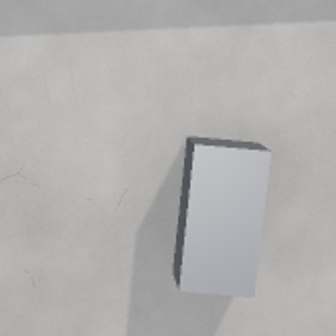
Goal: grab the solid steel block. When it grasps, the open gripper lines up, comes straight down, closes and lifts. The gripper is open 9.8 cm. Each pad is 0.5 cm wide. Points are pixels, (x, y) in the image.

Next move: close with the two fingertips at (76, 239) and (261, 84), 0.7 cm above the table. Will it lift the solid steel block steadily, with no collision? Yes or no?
No
